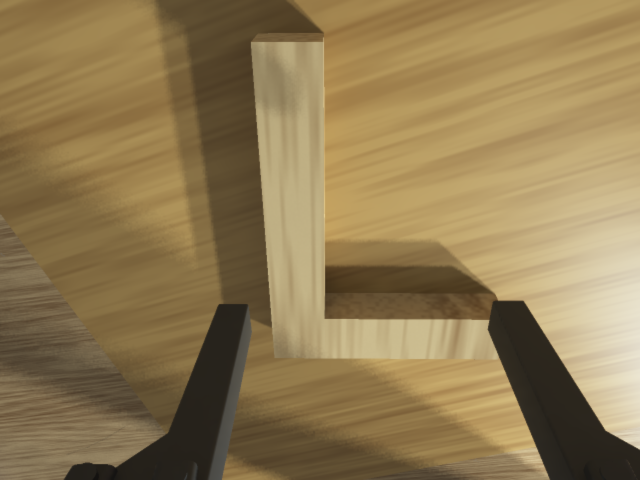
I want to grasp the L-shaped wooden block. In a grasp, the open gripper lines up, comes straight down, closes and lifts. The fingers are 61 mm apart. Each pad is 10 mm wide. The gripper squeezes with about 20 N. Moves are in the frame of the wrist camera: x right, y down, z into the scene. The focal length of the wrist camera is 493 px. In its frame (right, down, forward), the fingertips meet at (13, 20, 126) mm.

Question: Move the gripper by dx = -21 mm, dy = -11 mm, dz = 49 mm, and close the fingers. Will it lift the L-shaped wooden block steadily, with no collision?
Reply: Yes

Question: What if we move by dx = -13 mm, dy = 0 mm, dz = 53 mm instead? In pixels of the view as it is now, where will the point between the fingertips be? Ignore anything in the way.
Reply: (318, 294)

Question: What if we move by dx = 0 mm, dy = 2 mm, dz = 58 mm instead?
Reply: (353, 298)

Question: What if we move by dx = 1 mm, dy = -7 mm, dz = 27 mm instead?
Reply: (362, 280)

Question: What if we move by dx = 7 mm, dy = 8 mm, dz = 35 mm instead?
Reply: (379, 324)
